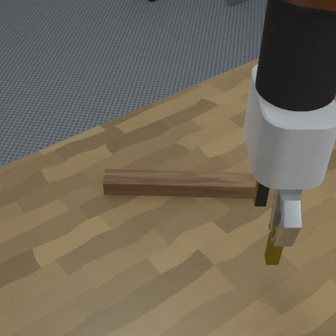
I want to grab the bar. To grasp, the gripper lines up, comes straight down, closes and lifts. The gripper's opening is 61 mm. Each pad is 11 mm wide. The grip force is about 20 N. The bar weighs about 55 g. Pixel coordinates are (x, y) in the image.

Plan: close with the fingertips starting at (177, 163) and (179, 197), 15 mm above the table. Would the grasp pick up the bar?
Yes.
